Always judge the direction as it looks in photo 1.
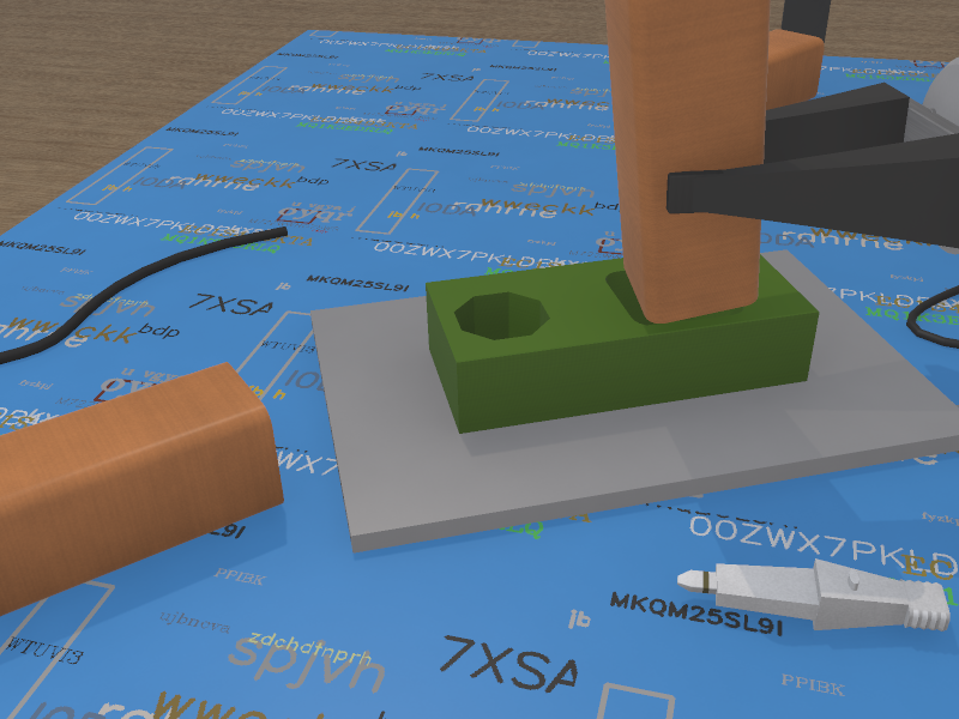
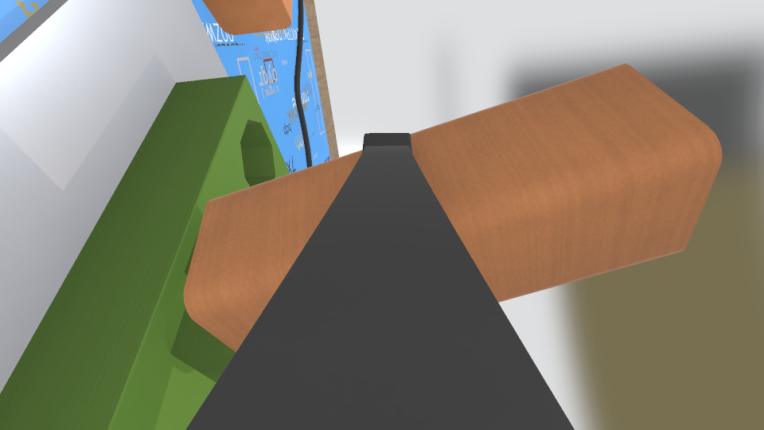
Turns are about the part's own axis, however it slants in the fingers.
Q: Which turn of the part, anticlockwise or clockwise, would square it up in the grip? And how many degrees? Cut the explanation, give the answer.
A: 6° clockwise

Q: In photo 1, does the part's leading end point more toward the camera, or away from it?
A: away

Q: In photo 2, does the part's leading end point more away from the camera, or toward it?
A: away
